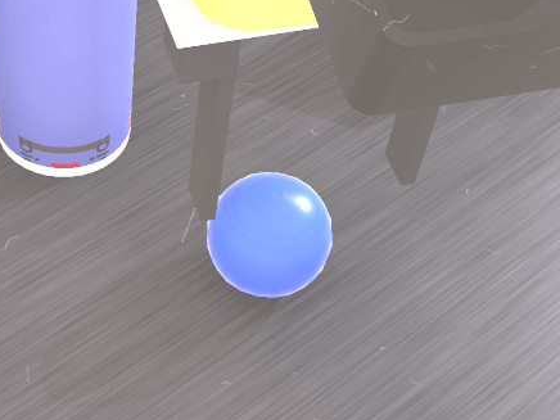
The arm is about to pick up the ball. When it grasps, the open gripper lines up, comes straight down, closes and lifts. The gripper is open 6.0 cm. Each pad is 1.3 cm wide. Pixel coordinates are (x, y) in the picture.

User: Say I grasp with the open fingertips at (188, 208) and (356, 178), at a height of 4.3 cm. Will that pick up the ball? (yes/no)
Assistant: no
